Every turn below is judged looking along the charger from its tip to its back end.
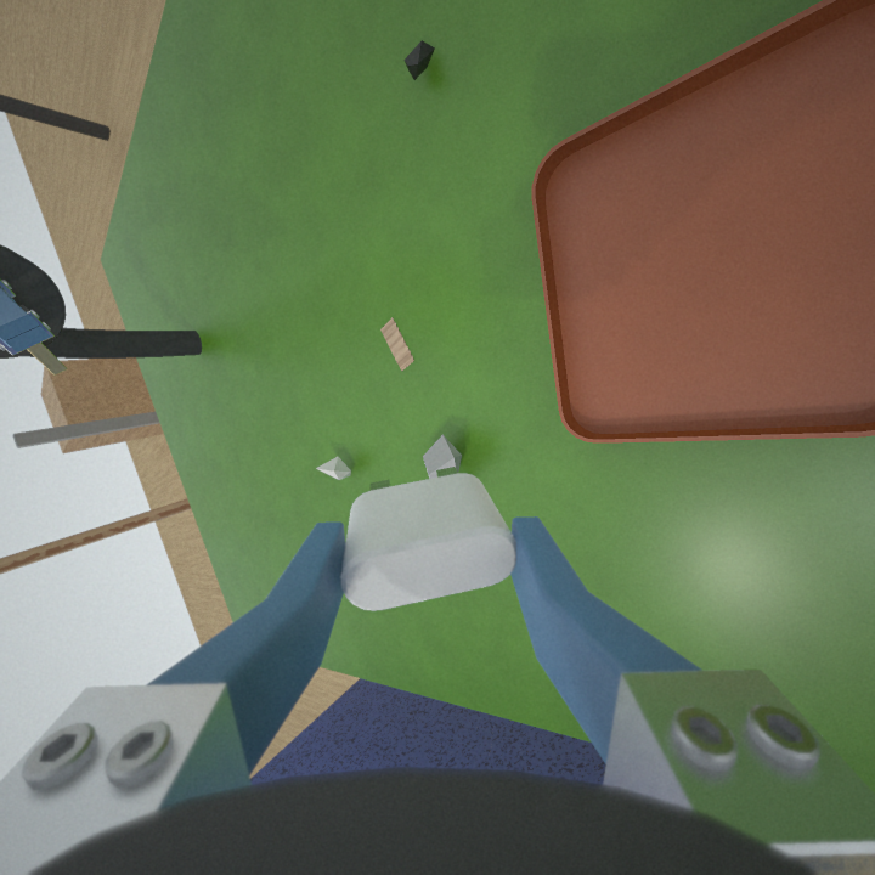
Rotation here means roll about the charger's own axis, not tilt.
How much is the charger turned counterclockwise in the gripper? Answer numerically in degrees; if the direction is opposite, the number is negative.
-7

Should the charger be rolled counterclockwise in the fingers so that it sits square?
yes
